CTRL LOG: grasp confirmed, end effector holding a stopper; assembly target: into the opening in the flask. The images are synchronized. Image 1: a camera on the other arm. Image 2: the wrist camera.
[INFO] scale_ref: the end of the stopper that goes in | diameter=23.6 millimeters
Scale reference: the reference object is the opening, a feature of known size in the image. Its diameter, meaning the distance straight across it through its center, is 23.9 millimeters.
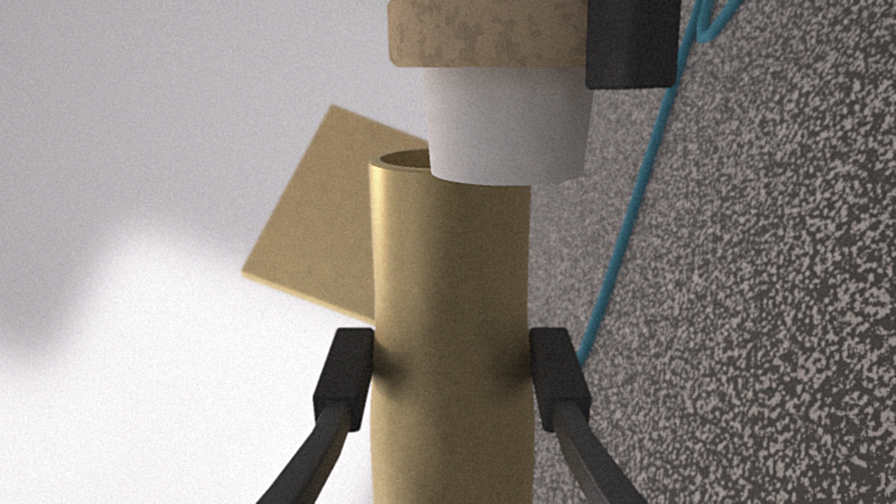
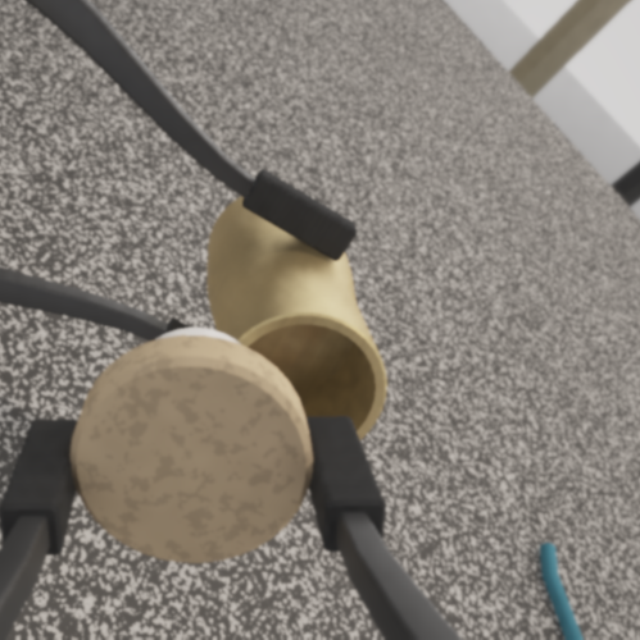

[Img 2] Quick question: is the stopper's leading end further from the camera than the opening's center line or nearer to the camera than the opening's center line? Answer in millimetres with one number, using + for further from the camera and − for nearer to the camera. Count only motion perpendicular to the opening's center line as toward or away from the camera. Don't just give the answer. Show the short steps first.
Img 2: leading end at (195, 389), opening at (301, 391)
Img 1: leading end at (506, 171), opening at (450, 157)
Let g be the gap along the axis, d the offset away from img 2's camera, and s the offset to the right in img 2
s ≈ -17.1 mm
In img 2 it looks -3.7 mm out along the axis: 0.47 g + 0.87 d + 0.13 s = -3.7
In img 1 it looks -2.1 mm out along the axis: 0.99 g + 0.08 d + 0.12 s = -2.1
Solving: g = 0.1 mm, d = -1.7 mm
So: -1.7

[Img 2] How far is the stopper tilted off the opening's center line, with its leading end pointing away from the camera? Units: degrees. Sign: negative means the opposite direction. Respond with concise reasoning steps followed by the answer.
If it were straight, the stopper would be seen about 27° from end-on
It's seen about 27° from end-on
Its rear end leans 27 - 27 = 0°
So: 0
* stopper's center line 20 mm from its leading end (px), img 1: (509, 24)
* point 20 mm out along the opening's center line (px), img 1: (449, 32)
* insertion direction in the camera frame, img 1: [0.01, 0.95, 0.30]
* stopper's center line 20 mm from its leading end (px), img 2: (191, 455)
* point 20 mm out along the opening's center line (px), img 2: (315, 458)
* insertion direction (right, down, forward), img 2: [0.03, -0.38, 0.92]
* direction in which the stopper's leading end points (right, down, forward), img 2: [0.03, -0.38, 0.92]
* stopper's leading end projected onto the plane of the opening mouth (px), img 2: (195, 389)
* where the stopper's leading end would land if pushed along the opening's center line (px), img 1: (506, 172)
